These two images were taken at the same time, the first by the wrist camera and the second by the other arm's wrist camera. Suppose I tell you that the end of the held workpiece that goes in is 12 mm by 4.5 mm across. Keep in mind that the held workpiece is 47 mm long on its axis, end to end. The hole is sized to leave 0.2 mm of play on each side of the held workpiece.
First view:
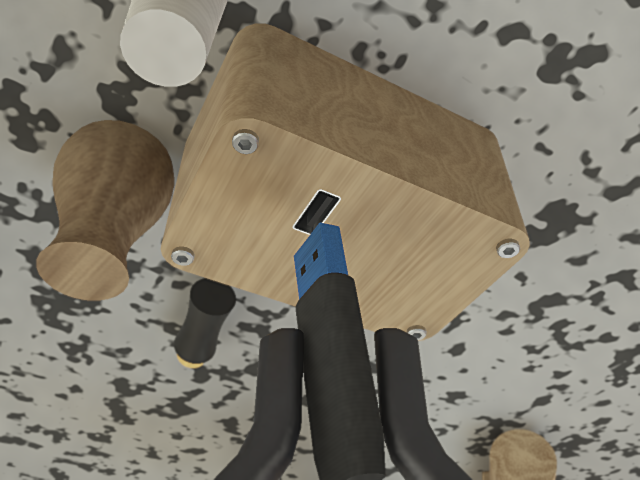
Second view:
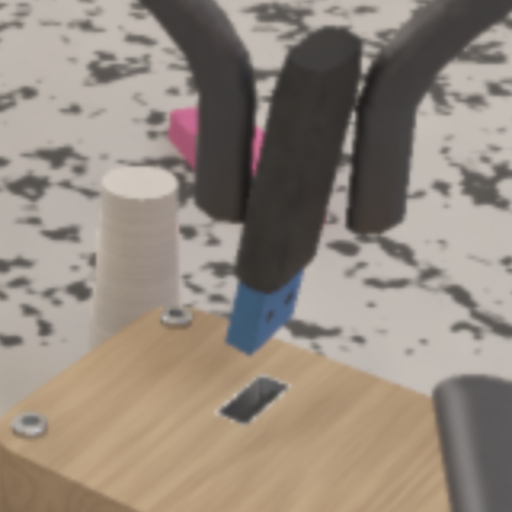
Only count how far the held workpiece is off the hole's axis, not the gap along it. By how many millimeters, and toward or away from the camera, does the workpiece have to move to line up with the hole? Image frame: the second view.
2.2 mm toward the camera.

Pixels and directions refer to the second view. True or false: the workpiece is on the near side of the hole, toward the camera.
False

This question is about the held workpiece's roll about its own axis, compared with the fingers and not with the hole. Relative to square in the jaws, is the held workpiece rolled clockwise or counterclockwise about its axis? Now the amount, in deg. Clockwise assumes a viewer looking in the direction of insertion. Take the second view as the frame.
clockwise, 27 deg

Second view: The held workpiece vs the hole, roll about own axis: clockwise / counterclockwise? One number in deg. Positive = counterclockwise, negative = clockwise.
1

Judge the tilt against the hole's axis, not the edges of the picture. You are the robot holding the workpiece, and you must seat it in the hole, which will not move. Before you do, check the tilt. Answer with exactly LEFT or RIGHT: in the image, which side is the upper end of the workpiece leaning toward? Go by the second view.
RIGHT

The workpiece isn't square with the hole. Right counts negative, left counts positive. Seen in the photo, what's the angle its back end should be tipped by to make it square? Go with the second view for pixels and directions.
7°

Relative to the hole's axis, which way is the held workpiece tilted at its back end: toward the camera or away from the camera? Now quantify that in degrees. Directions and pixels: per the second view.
toward, 9 deg

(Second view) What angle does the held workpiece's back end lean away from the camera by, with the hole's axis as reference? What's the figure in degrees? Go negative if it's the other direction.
-9
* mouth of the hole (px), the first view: x=316, y=213
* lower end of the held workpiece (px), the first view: x=315, y=240
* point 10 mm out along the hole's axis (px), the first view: x=316, y=247
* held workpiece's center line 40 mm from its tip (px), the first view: x=346, y=439
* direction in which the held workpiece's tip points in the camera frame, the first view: [-0.13, -0.81, 0.57]
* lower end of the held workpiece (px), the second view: x=258, y=330
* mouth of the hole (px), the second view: x=253, y=399
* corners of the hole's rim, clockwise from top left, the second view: x=216, y=412, x=261, y=374, x=290, y=386, x=245, y=425
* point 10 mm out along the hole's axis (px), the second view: x=257, y=340
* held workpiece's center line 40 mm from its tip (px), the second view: x=314, y=96
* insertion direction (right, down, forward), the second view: [-0.02, 0.90, 0.43]
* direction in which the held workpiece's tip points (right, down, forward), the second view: [-0.13, 0.82, 0.56]
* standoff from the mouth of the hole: 1.03 cm
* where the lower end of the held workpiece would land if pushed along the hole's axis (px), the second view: x=254, y=390
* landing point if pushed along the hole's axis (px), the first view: x=316, y=205
